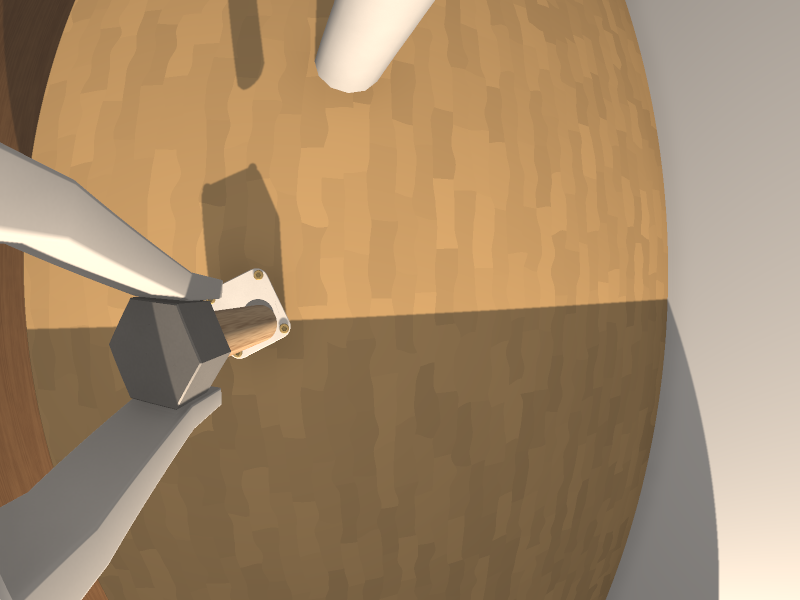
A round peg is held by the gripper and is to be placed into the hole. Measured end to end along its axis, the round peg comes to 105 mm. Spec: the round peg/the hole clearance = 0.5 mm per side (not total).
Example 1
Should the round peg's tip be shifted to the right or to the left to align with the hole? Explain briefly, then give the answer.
Tip at (261, 322), hole at (258, 314)
Gap along the axis ≈ 45.1 mm
Pushed straight in, it lands at (260, 315)
Its miss has a component of 2.5 px to the right
Scale that way ≈ 1.46 px/mm
Offset = 2.5 / 1.46 = 1.7 mm
Answer: left
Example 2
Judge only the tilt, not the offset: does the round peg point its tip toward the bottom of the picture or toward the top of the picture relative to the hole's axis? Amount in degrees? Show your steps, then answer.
Tip at (261, 322)
50 mm back along its center line: (223, 333)
If it were straight, that would be at (261, 336)
The difference has a component of 3.1 px toward the top of the picture
At about 2.3 px/mm, that's 3.1 / 2.3 = 1.3 mm
Its back end leans asin(1.3 / 50) = 1° that way, so its tip points toward the bottom of the picture
Answer: 1° down
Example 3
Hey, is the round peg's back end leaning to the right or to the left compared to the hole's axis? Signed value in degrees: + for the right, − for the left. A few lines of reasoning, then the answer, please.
Tip at (261, 322)
50 mm back along its center line: (223, 333)
If it were straight, that would be at (261, 336)
The difference has a component of 38.9 px to the left
At about 2.26 px/mm, that's 38.9 / 2.26 = 17.2 mm
Its back end leans asin(17.2 / 50) = 20° that way, so its tip points to the right
Answer: -20
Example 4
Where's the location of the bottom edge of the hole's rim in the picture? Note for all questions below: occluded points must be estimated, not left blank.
(258, 330)
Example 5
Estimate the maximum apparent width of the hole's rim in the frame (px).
32
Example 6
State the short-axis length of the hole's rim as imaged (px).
31
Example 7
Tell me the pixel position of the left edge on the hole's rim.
(242, 315)
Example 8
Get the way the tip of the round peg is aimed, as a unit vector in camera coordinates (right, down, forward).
[-0.01, -0.03, 1.00]
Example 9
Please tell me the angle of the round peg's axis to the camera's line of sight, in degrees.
21
